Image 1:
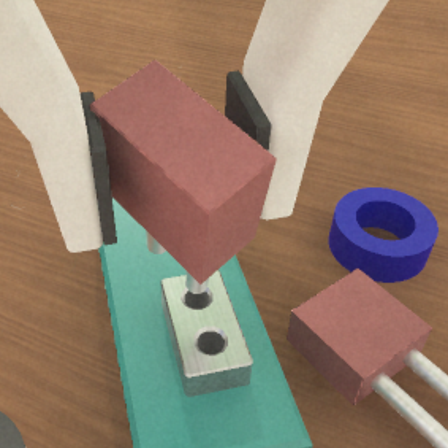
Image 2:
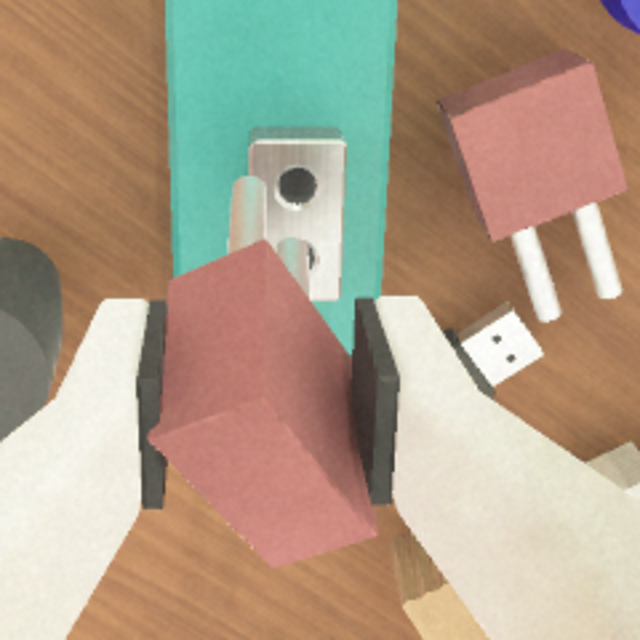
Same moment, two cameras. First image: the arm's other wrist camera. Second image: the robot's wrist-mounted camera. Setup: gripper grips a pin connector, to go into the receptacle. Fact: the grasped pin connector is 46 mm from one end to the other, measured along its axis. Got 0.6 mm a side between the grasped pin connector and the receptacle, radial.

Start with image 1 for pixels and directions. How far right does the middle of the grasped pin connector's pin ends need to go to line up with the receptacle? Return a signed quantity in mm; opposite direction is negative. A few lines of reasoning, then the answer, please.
Tip at (176,263), receptacle at (203,318)
Gap along the axis ≈ 13.2 mm
Pushed straight in, it lands at (177,302)
Its miss has a component of 25.6 px left
Scale that way ≈ 4.49 px/mm
Offset = 25.6 / 4.49 = 5.7 mm
Final answer: 5.7
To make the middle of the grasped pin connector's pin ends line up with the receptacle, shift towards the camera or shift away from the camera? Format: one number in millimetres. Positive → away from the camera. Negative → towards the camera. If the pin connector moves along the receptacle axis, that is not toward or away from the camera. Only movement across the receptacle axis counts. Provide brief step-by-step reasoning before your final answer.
Image 1: tip at (176,263), receptacle at (203,318)
Image 2: tip at (271,220), receptacle at (296,224)
Let g be the gap along the axis, d the offset away from image 1's camera, and s the offset to the right in image 1
s ≈ -5.7 mm
In image 1 it looks 11.1 mm out along the axis: 0.59 g + 0.81 d + 0.03 s = 11.1
In image 2 it looks -1.2 mm out along the axis: 0.35 g - 0.85 d + 0.39 s = -1.2
Solving: g = 13.3 mm, d = 4.3 mm
Final answer: -4.3
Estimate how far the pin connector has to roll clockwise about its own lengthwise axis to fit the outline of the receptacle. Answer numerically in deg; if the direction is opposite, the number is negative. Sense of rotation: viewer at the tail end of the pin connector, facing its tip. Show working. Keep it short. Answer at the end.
Across its tip, its midline runs from (169,270) to (184,256)
Matched to the receptacle, that would run from (166,265) to (187,261)
So it's rolled about 30° counterclockwise
Final answer: 30
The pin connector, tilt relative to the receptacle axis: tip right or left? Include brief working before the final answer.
Tip at (176,263)
30 mm back along its center line: (178,189)
If it were straight, that would be at (173,149)
The difference has a component of 5.4 px right
At about 5.87 px/mm, that's 5.4 / 5.87 = 0.9 mm
Its tail end leans asin(0.9 / 30) = 2° that way, so its tip points left
Final answer: left
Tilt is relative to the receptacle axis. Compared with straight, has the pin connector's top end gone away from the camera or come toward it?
Toward
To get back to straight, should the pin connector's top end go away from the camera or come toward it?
Away
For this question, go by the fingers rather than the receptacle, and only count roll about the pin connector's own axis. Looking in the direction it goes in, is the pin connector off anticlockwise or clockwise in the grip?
anticlockwise
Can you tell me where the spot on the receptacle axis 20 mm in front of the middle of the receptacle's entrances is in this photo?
(205,256)
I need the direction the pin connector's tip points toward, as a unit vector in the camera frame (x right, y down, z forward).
[0.03, 0.49, 0.87]
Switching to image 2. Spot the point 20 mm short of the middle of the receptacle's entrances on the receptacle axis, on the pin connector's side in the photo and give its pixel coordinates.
(306,275)
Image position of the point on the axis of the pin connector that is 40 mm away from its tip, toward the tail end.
(268,445)
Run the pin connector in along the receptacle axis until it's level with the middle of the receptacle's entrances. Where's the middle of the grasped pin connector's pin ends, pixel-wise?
(267,191)
